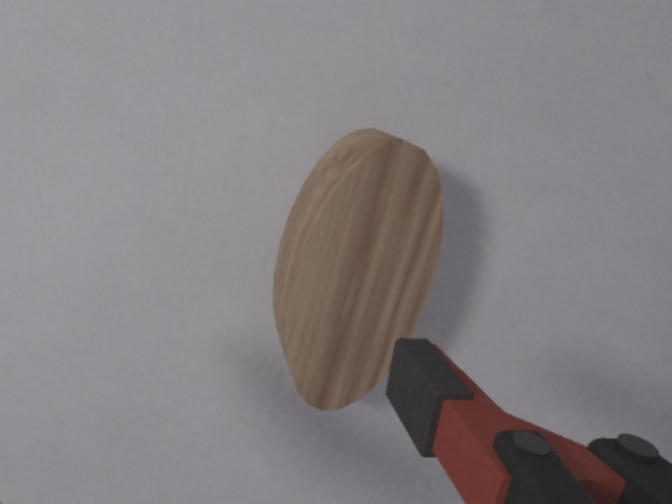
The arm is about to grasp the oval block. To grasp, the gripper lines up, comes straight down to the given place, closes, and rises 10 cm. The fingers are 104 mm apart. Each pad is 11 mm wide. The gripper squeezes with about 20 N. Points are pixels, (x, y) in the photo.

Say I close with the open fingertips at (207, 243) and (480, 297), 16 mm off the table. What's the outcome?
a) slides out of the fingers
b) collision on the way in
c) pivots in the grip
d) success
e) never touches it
d
